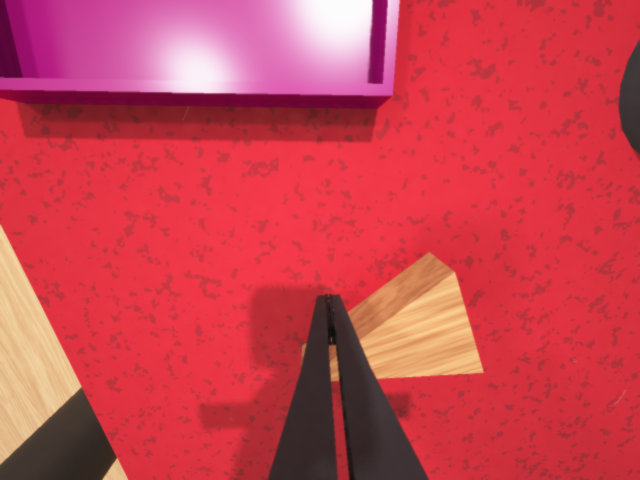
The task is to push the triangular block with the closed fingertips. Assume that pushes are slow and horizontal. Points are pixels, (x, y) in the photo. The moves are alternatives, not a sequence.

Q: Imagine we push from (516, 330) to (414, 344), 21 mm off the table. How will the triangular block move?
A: It slides, and turns clockwise by about 20° (seen from above).

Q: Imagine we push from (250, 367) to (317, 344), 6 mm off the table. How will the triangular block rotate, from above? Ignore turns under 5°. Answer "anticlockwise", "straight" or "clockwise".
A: straight

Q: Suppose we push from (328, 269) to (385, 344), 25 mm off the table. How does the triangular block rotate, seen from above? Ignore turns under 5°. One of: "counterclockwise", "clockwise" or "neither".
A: counterclockwise

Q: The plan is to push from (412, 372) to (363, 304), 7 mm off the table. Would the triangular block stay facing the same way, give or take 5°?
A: No

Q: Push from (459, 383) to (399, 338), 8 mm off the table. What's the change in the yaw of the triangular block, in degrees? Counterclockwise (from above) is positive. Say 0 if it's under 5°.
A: 0

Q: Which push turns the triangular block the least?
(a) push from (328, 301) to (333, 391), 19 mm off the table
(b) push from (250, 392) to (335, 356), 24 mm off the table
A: (b)

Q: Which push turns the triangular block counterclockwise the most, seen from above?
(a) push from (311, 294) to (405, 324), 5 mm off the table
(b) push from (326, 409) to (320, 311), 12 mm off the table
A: (a)

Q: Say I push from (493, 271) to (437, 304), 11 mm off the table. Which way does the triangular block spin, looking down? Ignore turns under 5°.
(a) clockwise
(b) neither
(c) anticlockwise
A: b

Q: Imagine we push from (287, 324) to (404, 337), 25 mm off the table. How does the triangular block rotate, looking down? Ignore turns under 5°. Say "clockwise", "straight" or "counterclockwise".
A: counterclockwise

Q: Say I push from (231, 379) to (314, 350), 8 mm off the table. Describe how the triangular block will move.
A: It slides along with almost no turn.
